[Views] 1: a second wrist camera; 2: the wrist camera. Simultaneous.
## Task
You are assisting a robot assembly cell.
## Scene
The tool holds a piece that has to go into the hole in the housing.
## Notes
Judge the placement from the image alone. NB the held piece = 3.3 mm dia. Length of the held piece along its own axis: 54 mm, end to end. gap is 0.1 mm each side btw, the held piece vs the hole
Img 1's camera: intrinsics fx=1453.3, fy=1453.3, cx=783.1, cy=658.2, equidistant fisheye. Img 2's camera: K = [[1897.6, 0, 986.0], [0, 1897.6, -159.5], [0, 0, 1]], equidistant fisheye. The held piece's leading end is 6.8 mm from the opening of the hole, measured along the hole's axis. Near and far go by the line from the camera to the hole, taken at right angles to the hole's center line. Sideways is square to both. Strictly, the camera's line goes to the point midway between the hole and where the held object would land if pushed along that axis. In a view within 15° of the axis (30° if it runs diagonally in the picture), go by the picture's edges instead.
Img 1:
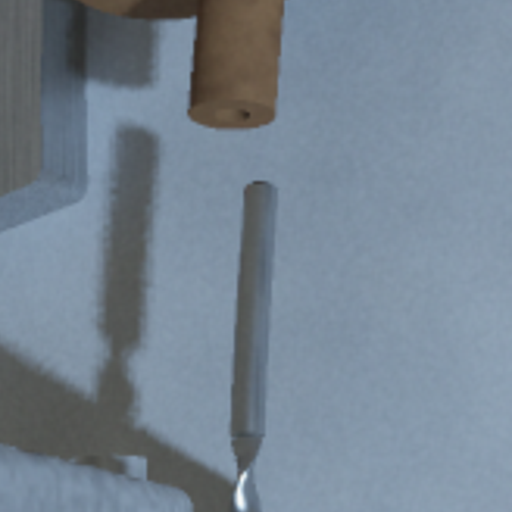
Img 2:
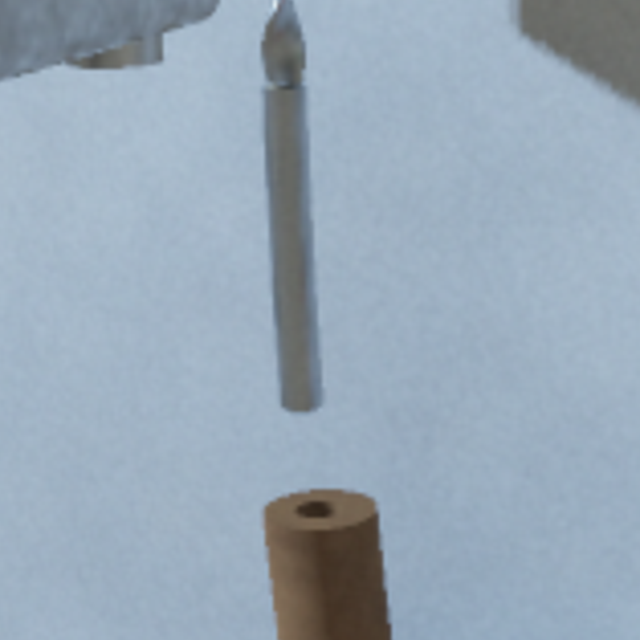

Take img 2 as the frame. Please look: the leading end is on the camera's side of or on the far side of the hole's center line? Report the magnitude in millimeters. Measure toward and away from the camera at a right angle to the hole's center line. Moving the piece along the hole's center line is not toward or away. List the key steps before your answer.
Img 2: leading end at (302, 408), hole at (319, 509)
Img 1: leading end at (261, 185), hole at (231, 115)
Let g be the gap along the axis, d the offset away from img 2's camera, and s the offset to the right in img 2
s ≈ -0.5 mm
In img 2 it looks 7.6 mm out along the axis: 0.94 g + 0.35 d = 7.6
In img 1 it looks 3.4 mm across the axis (right is positive): 0.92 d - 0.4 s = 3.4
Solving: g = 6.8 mm, d = 3.5 mm
Answer: far side, 3.5 mm
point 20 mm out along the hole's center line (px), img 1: (220, 316)
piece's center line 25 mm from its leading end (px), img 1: (246, 443)
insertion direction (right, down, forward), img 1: [-0.02, -1.00, -0.02]
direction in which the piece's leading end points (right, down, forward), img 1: [0.01, -1.00, -0.02]
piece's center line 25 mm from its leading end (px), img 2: (284, 75)
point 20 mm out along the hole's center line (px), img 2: (295, 245)
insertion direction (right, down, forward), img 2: [0.02, 1.00, 0.02]
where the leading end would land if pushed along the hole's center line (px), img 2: (311, 493)
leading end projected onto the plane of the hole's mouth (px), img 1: (265, 119)
